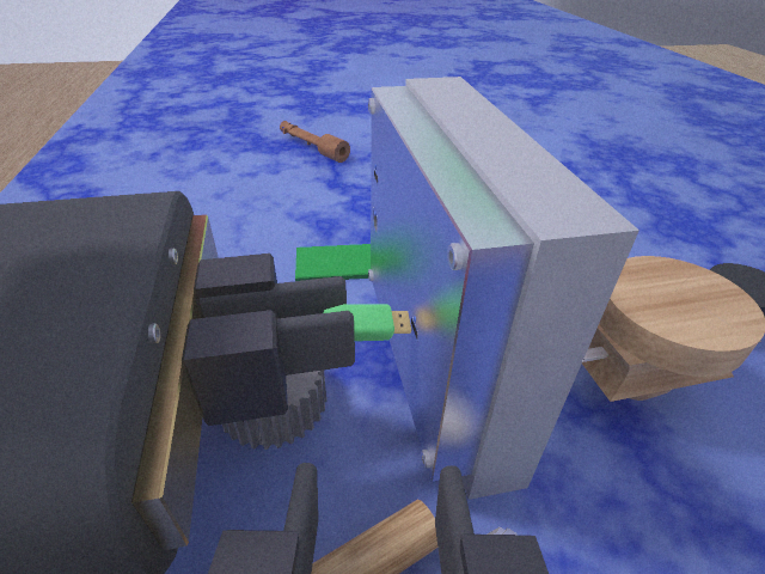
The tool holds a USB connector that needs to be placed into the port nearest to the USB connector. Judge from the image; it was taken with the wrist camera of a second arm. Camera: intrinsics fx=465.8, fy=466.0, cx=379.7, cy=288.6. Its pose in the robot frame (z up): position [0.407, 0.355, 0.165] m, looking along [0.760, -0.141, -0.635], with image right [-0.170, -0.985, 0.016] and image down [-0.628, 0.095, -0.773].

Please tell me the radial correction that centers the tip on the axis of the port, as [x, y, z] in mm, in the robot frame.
[-1.9, -0.1, -1.6]
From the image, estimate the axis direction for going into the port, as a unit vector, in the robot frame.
[0.03, -1.00, 0.00]
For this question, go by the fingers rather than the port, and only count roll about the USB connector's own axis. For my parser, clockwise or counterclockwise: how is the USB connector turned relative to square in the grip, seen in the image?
clockwise
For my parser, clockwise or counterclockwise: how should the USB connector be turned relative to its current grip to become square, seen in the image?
counterclockwise
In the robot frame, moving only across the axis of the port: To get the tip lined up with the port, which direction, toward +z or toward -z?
-z
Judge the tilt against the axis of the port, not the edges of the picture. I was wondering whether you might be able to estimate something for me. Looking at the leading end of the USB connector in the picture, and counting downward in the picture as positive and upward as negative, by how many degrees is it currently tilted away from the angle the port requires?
+6°
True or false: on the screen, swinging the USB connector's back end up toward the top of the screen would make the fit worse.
True
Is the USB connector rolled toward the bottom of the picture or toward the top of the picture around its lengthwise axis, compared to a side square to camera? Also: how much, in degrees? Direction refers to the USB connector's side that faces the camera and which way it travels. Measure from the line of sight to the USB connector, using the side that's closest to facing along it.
Up, 26 degrees
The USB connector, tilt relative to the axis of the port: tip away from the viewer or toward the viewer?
Away
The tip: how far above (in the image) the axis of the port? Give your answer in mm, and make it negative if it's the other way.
2.5
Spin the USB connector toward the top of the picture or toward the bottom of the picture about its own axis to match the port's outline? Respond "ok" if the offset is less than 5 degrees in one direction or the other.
Up
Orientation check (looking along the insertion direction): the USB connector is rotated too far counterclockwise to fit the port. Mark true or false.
False
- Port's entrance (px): (414, 328)
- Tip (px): (409, 321)
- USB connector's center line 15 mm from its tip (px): (366, 322)
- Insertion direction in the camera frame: [0.98, -0.11, 0.16]
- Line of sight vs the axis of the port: 77 degrees
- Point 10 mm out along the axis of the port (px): (385, 332)
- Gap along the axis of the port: 1.5 mm
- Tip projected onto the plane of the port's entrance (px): (413, 321)
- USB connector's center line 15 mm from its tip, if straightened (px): (365, 327)
